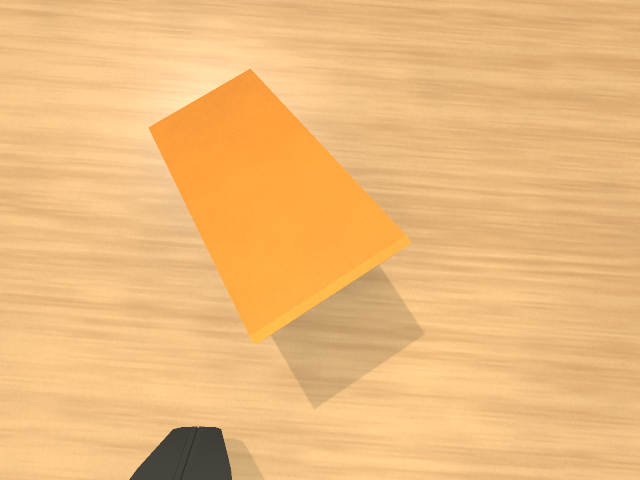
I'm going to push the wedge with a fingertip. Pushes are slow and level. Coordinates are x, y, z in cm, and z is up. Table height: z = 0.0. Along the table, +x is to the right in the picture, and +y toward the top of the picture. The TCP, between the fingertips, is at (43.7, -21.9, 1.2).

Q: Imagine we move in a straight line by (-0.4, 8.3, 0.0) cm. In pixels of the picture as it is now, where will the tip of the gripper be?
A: (199, 137)

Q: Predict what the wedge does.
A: It slides, and turns clockwise by about 15° (seen from above).
